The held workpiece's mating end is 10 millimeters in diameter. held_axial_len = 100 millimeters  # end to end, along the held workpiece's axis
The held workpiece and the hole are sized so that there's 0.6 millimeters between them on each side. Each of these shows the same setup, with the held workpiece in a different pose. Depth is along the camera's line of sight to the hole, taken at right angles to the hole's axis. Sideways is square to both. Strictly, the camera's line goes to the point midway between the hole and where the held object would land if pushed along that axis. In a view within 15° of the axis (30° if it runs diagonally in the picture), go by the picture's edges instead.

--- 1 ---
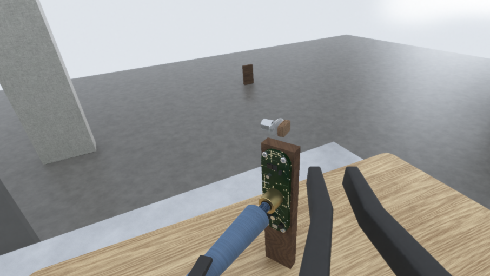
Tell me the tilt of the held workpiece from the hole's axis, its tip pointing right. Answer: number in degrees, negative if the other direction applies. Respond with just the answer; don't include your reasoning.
0
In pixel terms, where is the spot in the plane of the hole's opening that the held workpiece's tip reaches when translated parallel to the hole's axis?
[266, 205]

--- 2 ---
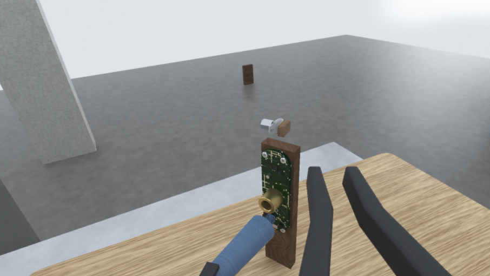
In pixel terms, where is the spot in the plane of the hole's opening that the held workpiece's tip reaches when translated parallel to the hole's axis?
[271, 217]

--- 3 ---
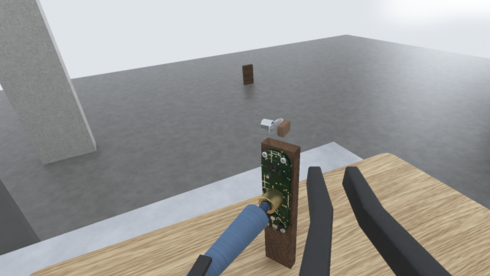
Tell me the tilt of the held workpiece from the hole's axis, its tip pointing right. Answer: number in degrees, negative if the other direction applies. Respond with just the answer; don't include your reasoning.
0
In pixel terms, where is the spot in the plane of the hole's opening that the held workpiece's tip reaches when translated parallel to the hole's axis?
[266, 205]

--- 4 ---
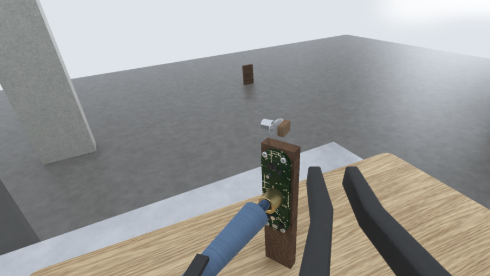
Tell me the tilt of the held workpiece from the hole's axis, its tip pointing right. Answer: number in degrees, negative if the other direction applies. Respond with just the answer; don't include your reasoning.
0
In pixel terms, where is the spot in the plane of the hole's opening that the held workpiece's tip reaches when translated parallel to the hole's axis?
[266, 202]

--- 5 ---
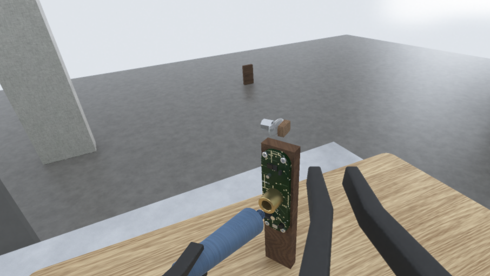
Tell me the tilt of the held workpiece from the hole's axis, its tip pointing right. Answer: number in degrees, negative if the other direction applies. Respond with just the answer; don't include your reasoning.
+7
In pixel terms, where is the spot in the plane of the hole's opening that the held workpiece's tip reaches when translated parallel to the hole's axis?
[265, 208]

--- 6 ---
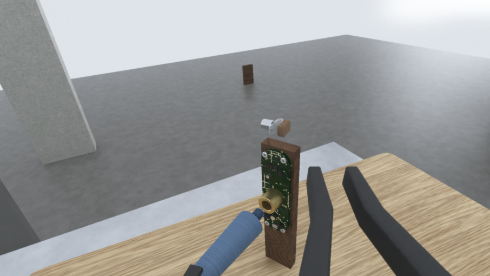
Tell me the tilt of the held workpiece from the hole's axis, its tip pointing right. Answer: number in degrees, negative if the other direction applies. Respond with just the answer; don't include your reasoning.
0
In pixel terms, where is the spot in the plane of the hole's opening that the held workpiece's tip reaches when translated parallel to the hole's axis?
[265, 205]

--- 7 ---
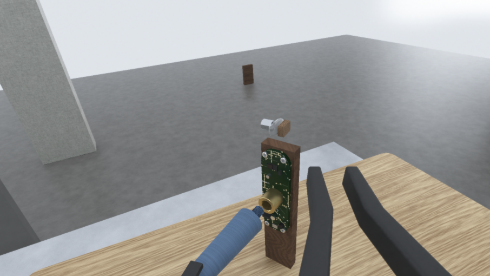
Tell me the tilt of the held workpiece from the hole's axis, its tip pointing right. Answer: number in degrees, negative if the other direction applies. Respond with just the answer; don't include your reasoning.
0
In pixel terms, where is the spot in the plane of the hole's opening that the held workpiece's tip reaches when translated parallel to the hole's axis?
[264, 204]

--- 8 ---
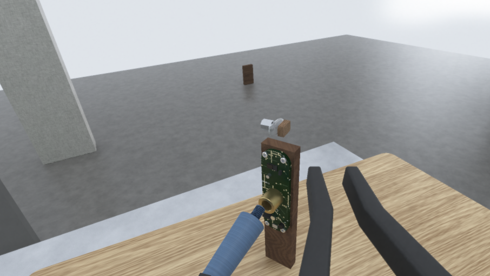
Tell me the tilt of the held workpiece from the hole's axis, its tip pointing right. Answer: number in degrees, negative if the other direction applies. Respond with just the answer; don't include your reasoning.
-8
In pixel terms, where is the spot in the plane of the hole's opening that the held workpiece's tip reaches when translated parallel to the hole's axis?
[263, 205]
